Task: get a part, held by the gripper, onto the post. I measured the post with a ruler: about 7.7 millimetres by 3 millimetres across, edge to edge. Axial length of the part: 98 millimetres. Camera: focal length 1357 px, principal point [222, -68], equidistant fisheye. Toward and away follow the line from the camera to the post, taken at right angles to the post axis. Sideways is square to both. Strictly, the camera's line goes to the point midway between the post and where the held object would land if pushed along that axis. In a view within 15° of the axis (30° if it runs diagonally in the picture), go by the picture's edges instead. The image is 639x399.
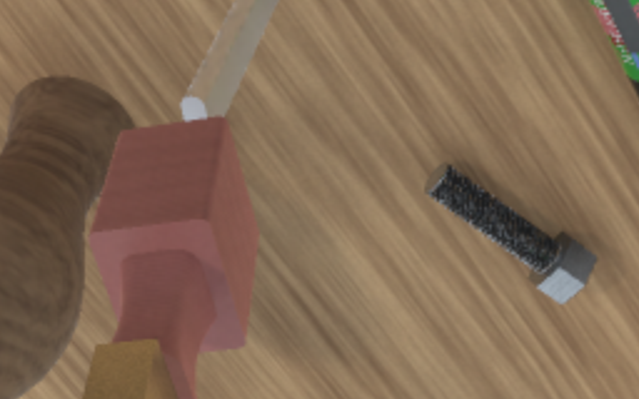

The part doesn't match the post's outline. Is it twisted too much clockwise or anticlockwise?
anticlockwise

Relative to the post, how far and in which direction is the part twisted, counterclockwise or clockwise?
It's twisted 4° counterclockwise.

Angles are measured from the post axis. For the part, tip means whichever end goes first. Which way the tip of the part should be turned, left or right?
It should be turned to the right.

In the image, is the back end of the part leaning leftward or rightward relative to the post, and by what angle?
Rightward, 8°

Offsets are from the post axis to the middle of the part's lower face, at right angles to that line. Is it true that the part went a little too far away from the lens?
No

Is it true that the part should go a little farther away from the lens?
Yes

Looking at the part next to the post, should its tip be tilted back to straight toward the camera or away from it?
Its tip should be tilted back toward the camera.

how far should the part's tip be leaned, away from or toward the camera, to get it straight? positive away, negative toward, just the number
-4°

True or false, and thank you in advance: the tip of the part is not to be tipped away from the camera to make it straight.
True

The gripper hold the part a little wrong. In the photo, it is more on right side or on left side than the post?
Right side
